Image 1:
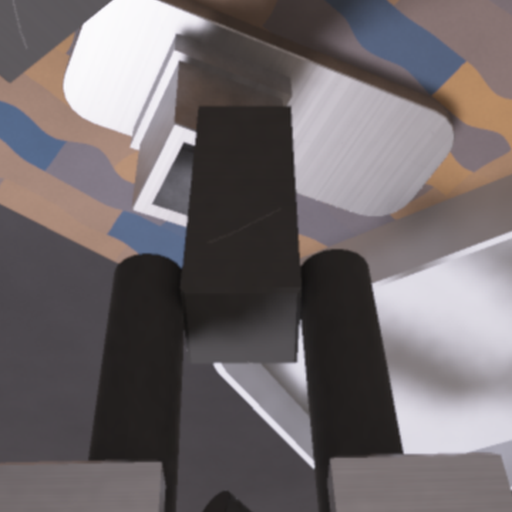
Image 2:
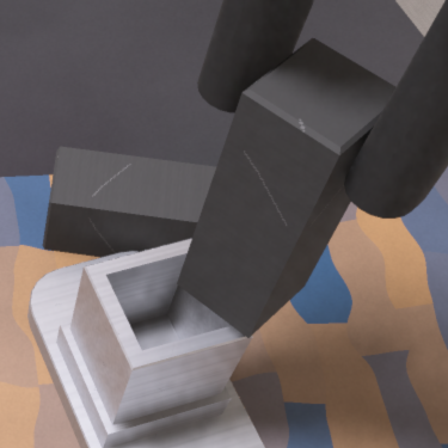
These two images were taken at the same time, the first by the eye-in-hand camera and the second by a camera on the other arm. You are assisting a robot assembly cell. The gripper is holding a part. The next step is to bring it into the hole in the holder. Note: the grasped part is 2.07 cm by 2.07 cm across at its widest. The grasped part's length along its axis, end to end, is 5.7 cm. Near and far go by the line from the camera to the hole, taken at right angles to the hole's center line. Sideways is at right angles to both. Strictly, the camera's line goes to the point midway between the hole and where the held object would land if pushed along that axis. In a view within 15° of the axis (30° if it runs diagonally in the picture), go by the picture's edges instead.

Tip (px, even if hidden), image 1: (245, 141)
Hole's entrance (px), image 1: (207, 187)
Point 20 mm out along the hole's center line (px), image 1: (206, 245)
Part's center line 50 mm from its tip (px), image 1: (242, 302)
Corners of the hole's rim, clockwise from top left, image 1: (183, 141), (266, 170), (230, 229), (151, 204)
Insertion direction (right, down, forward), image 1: [-0.01, -0.68, 0.73]
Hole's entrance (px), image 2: (167, 299)
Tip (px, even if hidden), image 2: (239, 287)
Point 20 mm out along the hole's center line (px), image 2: (187, 245)
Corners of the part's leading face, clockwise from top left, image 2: (180, 286), (232, 241), (298, 288), (246, 336)
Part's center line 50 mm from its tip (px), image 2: (314, 119)
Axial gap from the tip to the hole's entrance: 0.6 mm
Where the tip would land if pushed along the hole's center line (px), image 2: (238, 289)
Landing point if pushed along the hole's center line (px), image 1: (245, 139)

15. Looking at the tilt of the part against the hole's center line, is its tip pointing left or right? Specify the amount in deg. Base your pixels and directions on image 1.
Right, 1.9°

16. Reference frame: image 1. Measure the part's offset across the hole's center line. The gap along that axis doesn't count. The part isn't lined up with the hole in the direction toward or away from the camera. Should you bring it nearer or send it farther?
Farther

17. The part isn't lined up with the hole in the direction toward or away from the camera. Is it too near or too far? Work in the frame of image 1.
Too near

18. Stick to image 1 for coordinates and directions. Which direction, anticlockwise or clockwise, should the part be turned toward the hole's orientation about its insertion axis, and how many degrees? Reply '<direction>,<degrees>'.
clockwise,25.7

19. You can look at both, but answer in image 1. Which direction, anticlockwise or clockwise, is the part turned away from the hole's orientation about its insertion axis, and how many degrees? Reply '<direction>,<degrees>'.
anticlockwise,25.7

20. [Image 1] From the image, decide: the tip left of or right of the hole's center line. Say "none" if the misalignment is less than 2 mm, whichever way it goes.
Right

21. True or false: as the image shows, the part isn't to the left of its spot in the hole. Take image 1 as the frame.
True

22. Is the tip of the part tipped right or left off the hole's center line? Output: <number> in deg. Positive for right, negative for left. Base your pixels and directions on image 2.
1.4
